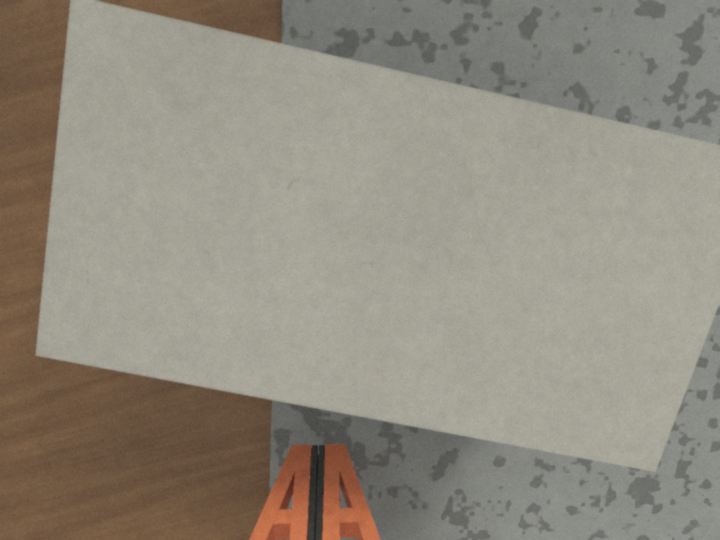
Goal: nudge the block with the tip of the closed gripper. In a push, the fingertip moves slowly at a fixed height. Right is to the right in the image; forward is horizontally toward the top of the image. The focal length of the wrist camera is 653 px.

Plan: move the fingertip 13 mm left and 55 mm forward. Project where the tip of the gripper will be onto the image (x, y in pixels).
(250, 210)

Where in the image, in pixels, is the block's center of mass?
(382, 219)

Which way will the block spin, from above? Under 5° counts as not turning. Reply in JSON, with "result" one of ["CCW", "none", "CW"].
{"result": "CW"}
